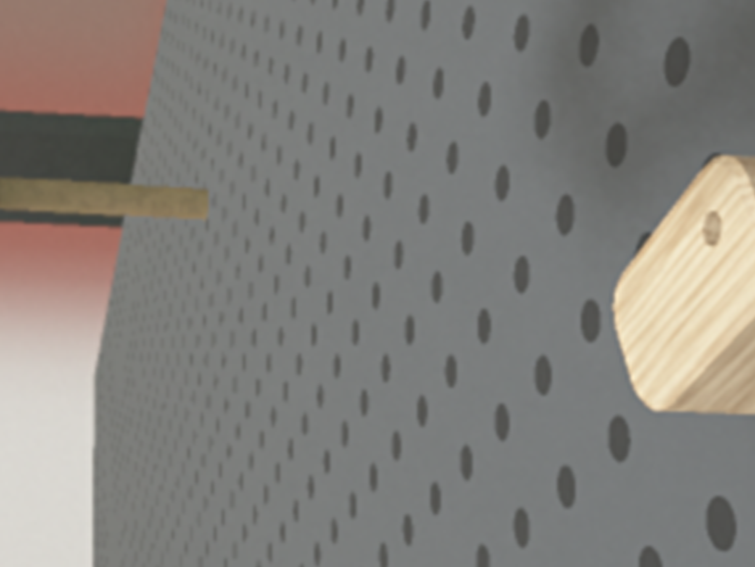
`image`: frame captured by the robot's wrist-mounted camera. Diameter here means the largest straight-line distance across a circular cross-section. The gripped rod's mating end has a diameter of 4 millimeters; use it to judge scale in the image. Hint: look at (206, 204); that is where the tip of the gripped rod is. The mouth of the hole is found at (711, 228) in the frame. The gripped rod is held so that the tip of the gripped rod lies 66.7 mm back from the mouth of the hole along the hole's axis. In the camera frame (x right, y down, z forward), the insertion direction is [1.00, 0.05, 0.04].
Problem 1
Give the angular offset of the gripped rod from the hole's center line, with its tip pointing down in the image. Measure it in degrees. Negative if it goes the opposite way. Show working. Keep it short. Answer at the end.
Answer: Tip at (206, 204)
20 mm back along its center line: (51, 195)
If it were straight, that would be at (51, 196)
The difference has a component of 0.9 px up in the image
At about 7.78 px/mm, that's 0.9 / 7.78 = 0.1 mm
Its back end leans asin(0.1 / 20) = 0° that way
=> 0
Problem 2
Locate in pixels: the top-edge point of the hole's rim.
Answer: (712, 210)
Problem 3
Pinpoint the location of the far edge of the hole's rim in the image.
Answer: (701, 227)
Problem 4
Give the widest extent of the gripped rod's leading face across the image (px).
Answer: 31 px
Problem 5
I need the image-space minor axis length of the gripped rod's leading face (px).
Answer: 5 px
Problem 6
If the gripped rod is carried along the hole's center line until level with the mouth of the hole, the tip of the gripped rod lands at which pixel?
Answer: (711, 228)
